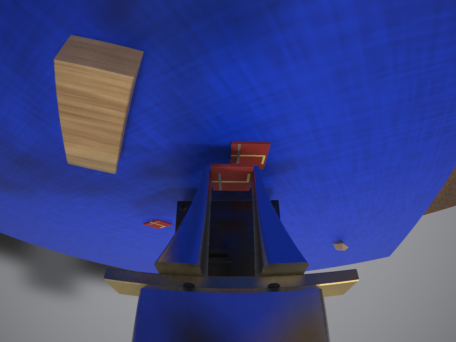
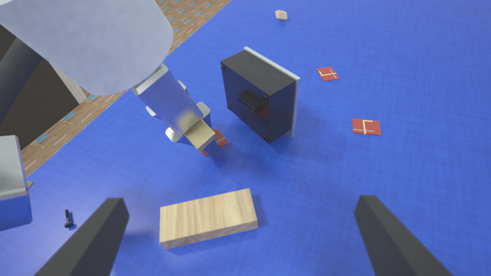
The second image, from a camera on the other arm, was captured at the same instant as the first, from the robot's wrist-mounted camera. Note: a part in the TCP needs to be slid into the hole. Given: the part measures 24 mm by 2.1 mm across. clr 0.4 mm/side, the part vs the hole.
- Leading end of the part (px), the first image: [231, 189]
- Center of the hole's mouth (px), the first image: [210, 255]
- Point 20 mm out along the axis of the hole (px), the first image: [208, 250]
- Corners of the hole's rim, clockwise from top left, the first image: [193, 253], [228, 253], [228, 257], [193, 257]
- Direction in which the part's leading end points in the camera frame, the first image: [-0.01, 0.48, 0.88]
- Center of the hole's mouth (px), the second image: [245, 104]
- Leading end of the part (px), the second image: [221, 134]
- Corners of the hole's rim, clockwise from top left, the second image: [238, 97], [252, 109], [252, 111], [238, 99]
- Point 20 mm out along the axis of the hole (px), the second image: [229, 113]
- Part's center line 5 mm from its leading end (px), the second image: [217, 136]
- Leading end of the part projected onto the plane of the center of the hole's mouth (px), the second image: [239, 123]
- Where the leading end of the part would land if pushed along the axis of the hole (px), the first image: [231, 203]
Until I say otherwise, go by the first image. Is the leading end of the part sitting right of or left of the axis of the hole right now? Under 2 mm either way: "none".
Right
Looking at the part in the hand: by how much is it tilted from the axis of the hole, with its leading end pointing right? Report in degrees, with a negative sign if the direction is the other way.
-1
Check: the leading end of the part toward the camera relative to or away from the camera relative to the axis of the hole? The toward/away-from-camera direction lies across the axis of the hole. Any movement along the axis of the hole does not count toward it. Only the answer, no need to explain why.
Away
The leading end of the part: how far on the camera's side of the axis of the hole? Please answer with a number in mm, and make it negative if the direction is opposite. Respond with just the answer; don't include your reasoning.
-37.4
